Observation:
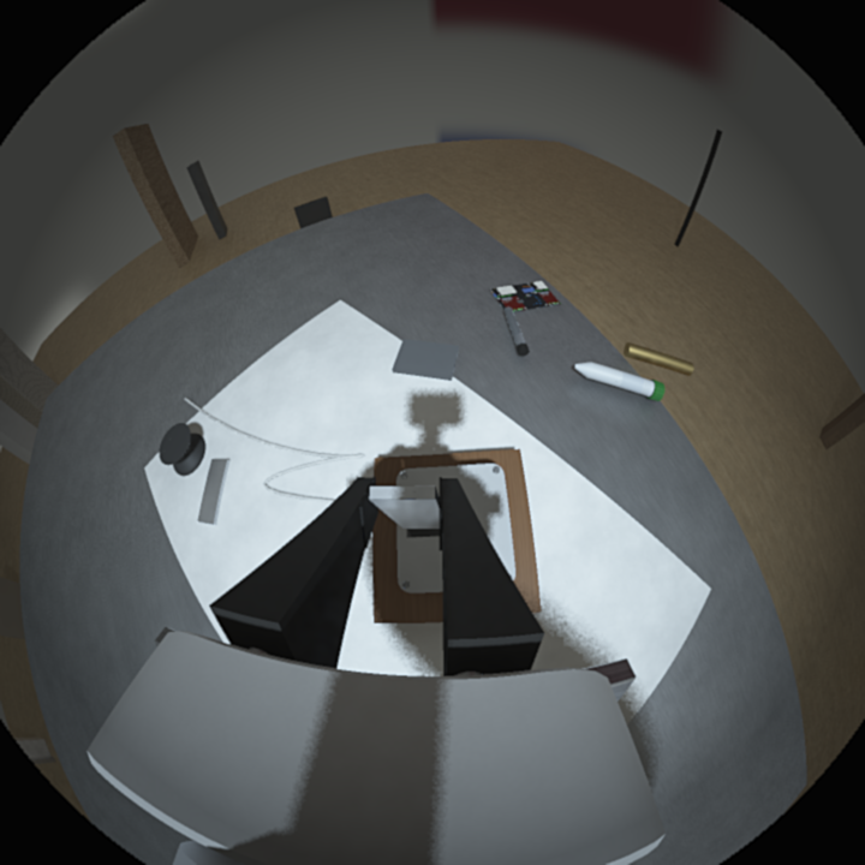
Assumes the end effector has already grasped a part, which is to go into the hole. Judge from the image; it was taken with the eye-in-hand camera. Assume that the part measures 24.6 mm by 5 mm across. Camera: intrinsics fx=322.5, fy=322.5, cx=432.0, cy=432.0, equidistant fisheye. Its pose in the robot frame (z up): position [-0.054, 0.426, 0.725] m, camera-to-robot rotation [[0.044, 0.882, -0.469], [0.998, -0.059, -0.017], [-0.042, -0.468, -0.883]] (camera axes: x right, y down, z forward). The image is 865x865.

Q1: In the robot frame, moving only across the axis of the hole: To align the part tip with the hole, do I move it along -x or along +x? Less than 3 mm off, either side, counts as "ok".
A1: ok

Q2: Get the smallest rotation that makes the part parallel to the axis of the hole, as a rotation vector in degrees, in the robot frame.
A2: [-3, -2, 0]

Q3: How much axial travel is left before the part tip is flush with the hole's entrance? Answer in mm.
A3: Unclear when looking along the axis: roughly 14 to 37 mm. A look from the side would settle it.

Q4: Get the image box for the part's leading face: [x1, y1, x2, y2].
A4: [403, 519, 445, 528]

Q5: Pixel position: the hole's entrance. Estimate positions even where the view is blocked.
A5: x=426, y=531

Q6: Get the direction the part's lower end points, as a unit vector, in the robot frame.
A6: [-0.04, 0.05, -1.00]

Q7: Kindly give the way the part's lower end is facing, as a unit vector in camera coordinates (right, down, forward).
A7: [0.09, 0.43, 0.90]

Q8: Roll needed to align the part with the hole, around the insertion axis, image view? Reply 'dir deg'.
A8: ccw 3

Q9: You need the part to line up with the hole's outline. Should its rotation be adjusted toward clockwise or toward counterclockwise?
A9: It should be adjusted toward counterclockwise.

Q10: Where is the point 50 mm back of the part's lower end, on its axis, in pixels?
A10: x=411, y=506

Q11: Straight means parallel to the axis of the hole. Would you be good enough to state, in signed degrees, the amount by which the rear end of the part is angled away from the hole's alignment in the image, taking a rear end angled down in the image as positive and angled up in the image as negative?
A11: +3°

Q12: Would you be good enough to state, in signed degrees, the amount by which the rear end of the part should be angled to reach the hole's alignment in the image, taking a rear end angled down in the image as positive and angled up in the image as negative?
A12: -3°

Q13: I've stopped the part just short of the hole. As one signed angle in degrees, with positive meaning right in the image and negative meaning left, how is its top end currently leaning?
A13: -3°

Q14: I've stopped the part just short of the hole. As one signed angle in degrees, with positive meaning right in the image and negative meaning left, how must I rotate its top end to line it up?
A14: 3°

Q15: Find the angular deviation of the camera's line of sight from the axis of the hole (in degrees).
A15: 11°

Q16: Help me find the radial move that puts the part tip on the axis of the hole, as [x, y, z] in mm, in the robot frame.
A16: [-1.7, -1.0, 0.0]

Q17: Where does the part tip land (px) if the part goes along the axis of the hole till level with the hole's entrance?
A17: x=427, y=534

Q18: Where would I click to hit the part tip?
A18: x=424, y=524

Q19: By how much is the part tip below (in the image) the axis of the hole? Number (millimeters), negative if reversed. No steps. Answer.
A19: 2

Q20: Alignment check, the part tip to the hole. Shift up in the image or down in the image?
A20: up

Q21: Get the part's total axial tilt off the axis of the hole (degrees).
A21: 4°
